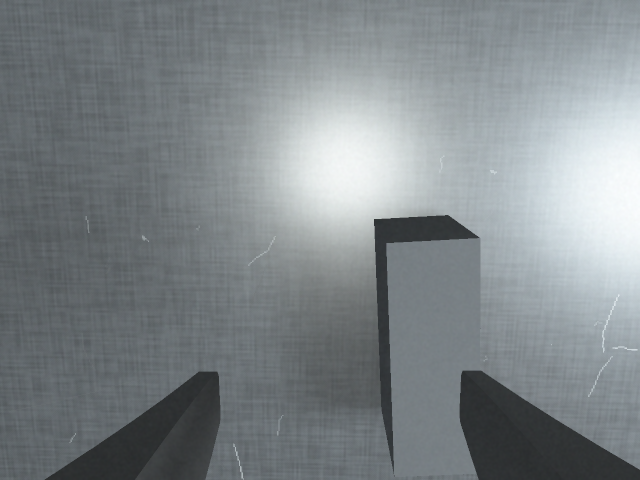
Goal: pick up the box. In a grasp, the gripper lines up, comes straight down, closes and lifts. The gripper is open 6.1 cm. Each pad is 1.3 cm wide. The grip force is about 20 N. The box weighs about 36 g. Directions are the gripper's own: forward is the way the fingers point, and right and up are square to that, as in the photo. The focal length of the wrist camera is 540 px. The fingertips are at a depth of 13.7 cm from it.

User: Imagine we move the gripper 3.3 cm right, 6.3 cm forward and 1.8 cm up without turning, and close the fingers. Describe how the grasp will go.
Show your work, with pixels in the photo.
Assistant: Open fingertips: (342, 264) and (512, 263)
Their height above the table: 4.2 cm
Way in: clear.
The fingers overlap it by 0.8 cm from their tips.
Width at the pads: 3.2 cm
Once gripped, the pads press on it head-on.
Weight: about 36 g
Center of mass: (423, 337), 3.5 cm horizontally from the middle of where it's gripped
The pads can hold that.
Answer: It's held firmly, and lifts cleanly.

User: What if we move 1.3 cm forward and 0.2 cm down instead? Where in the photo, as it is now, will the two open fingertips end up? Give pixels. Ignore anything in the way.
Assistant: (230, 380) and (449, 379)

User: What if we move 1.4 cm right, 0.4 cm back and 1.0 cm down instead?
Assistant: (274, 437) and (518, 437)

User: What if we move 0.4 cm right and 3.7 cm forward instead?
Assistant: (253, 339) and (444, 339)
